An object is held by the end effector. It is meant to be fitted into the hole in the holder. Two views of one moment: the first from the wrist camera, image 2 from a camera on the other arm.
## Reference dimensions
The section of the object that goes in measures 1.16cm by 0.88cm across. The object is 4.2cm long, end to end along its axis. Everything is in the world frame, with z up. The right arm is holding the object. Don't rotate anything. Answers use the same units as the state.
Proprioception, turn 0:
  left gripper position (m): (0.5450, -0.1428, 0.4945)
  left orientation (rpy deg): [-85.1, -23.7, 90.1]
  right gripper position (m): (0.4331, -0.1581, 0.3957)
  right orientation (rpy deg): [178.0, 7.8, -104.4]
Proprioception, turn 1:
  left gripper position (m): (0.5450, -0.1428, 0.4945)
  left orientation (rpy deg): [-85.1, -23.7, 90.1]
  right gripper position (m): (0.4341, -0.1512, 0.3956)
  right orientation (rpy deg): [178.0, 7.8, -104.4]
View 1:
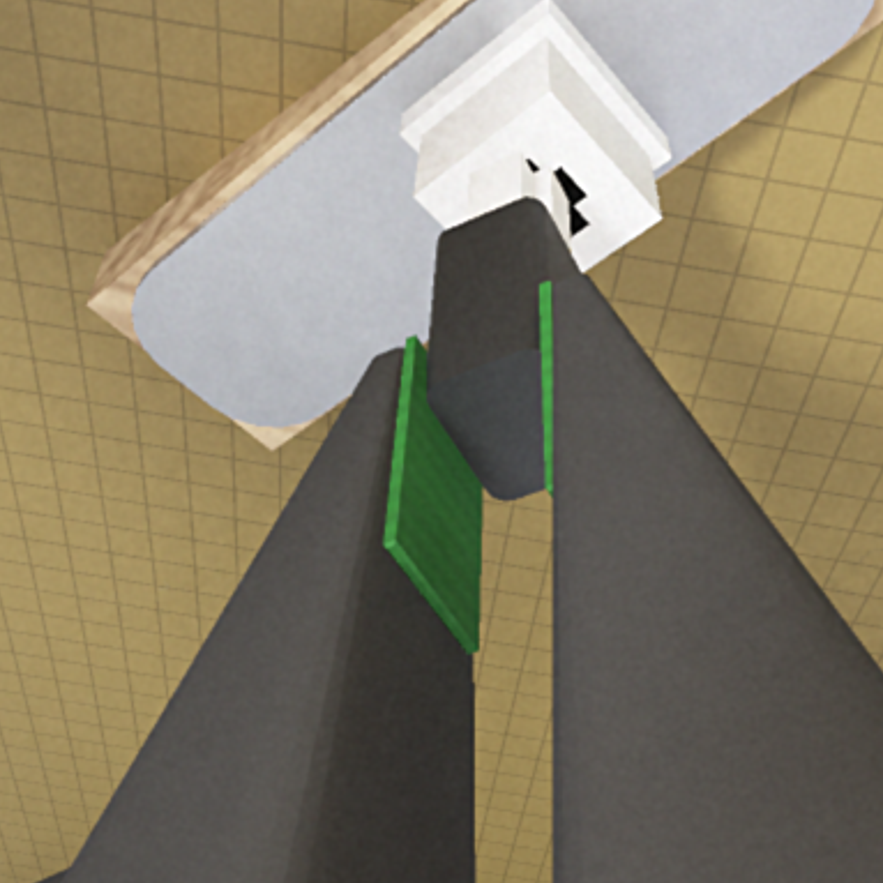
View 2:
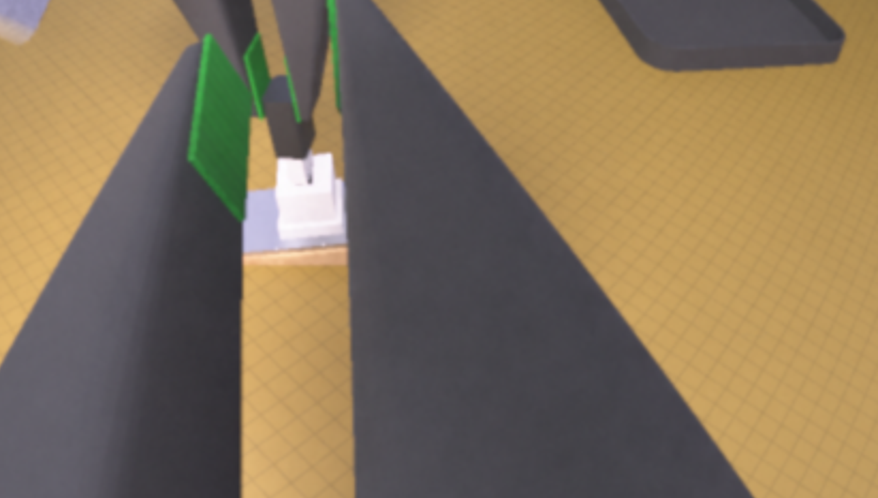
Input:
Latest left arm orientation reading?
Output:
[-85.1, -23.7, 90.1]

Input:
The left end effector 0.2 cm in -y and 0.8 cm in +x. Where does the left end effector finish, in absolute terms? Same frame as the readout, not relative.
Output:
(0.5530, -0.1448, 0.4945)
